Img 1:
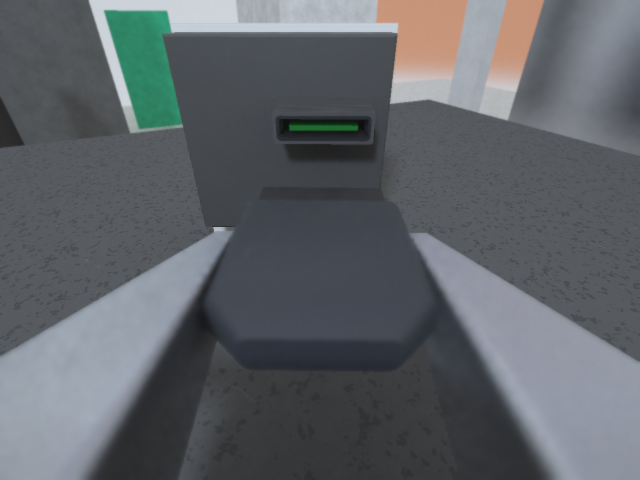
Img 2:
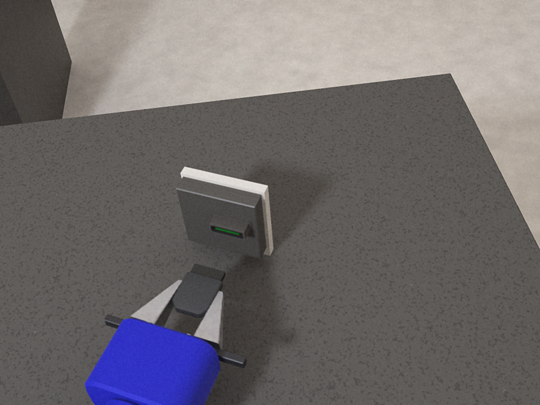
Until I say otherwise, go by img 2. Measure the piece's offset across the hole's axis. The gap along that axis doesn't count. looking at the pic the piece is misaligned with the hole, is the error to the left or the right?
to the right
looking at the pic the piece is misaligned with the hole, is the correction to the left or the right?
to the left
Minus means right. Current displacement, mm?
-2 mm
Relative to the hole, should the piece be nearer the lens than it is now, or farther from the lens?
Nearer
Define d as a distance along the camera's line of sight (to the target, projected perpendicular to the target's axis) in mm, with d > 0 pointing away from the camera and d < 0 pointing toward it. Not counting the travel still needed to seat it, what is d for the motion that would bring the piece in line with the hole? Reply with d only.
-6
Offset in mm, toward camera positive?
-6 mm
